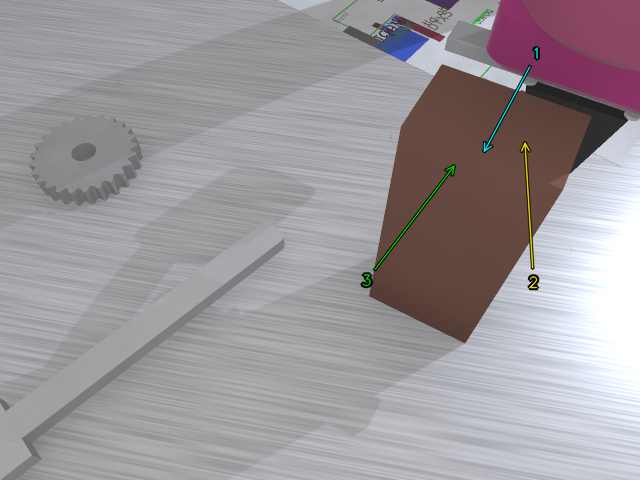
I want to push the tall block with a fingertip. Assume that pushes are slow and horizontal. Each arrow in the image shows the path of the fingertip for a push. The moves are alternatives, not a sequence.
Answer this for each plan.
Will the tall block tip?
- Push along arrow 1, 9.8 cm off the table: Yes
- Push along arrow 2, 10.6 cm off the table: Yes
